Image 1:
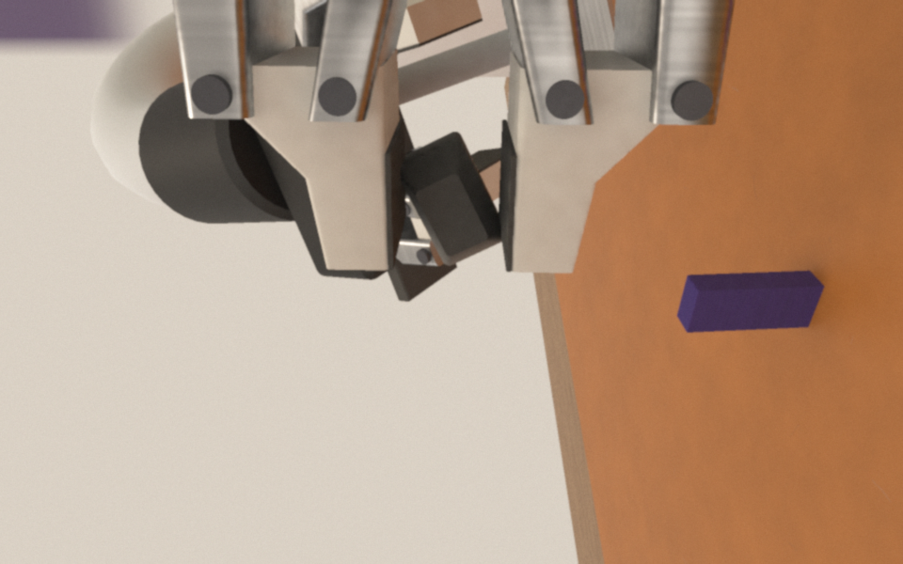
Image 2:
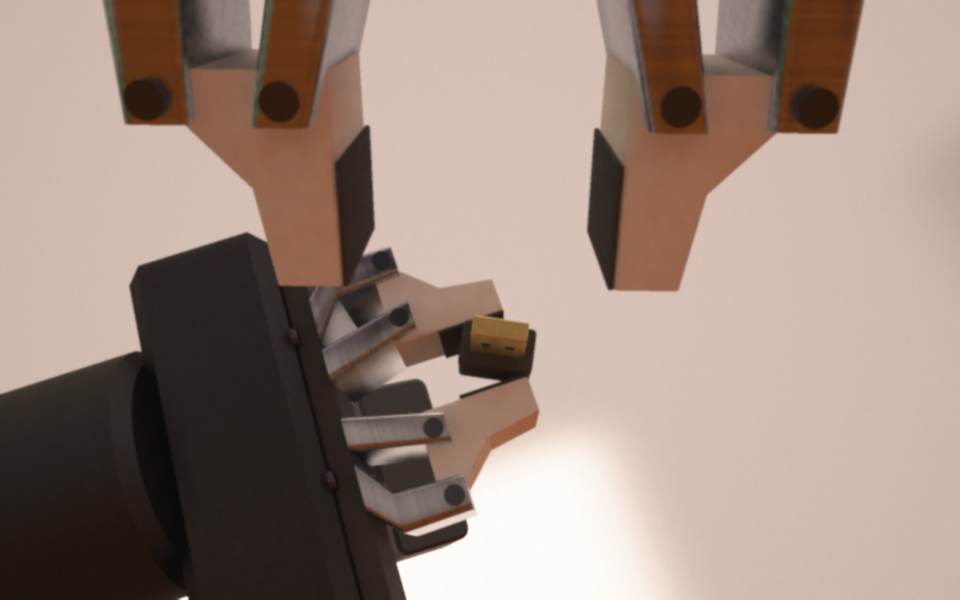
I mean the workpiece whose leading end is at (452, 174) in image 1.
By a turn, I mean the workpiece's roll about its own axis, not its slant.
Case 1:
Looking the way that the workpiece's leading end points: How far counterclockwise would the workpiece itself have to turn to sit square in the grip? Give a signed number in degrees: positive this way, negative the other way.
-26.8
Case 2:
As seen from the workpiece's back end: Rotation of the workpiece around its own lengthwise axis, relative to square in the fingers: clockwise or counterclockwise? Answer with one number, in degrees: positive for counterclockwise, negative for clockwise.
+26.8
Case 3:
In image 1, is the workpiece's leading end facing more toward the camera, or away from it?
away
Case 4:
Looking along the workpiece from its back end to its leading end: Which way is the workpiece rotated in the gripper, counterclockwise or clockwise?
counterclockwise
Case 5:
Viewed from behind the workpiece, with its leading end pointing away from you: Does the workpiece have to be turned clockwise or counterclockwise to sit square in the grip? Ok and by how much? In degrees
clockwise, 26.8°
